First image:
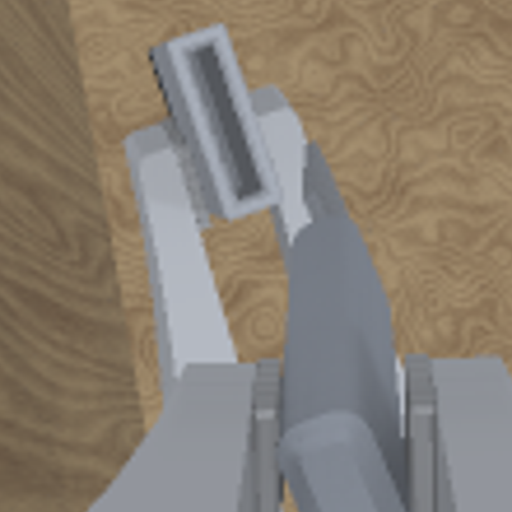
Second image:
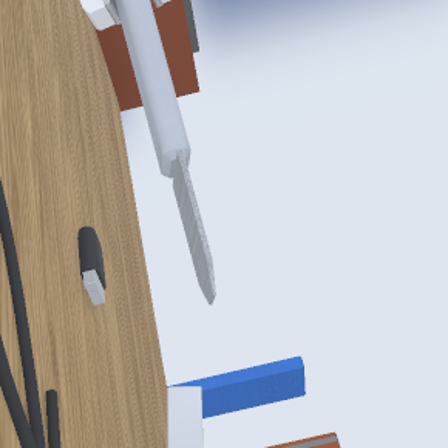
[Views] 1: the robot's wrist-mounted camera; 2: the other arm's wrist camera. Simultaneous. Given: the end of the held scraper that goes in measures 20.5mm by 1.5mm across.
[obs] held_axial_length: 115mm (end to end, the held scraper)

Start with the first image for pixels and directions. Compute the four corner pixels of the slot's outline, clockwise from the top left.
[187, 52], [213, 43], [264, 191], [238, 200]
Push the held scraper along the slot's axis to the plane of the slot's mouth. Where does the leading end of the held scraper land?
[309, 193]
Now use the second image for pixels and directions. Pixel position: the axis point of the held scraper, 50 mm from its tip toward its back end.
[168, 137]
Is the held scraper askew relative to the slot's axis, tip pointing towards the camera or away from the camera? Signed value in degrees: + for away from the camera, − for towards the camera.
7
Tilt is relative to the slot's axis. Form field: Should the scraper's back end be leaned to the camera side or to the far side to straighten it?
The back end should be leaned 7° to the far side.
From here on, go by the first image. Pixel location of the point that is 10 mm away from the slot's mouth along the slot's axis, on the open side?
[235, 121]
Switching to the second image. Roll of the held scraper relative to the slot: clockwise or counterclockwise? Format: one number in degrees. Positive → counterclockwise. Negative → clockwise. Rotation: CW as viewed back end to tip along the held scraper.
4
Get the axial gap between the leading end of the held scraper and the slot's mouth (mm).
25 mm
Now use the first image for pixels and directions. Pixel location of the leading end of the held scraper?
[339, 198]
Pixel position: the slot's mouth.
[226, 122]
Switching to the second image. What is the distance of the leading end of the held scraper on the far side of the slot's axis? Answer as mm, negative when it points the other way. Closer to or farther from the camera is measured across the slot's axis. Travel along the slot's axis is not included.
-14
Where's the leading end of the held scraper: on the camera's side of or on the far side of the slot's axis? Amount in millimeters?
Camera's side, 14 mm
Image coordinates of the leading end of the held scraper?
[212, 300]
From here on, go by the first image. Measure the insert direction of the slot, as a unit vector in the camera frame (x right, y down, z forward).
[-0.18, -0.03, 0.98]
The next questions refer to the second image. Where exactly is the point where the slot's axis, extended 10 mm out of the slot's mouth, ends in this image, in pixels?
[183, 366]
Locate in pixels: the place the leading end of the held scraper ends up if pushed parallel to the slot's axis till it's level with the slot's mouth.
[215, 385]
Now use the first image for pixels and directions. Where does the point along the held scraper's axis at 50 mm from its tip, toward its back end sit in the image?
[341, 296]
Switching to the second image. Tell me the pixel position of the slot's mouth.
[184, 399]
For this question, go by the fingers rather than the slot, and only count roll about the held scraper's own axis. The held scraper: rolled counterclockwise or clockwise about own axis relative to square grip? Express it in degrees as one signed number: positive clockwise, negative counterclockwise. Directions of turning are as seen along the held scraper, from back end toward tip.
-21
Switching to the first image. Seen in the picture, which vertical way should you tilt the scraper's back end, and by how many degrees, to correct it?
Up, 11°
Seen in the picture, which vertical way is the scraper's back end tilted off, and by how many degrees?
Down, 11°
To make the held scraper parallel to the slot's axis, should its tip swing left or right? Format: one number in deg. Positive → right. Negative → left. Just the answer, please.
-10
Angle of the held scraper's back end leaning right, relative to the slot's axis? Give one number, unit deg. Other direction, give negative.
-10
